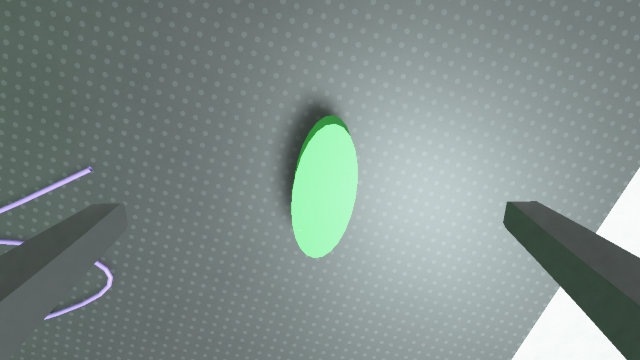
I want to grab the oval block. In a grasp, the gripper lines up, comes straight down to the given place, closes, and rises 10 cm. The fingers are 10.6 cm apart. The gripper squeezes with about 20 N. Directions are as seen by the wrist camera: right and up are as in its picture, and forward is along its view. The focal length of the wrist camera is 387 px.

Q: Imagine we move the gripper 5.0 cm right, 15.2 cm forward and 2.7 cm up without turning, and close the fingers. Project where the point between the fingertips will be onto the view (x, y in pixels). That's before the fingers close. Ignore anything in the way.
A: (393, 153)

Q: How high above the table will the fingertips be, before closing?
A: 1.3 cm

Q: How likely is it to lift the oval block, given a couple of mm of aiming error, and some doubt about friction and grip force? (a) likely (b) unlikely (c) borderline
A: b

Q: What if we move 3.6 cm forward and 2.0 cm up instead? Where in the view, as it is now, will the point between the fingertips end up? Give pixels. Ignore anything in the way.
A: (317, 149)

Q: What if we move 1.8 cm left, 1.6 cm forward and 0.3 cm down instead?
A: (260, 217)

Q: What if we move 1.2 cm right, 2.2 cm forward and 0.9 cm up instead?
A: (353, 181)

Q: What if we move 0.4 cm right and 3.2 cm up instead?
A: (331, 98)
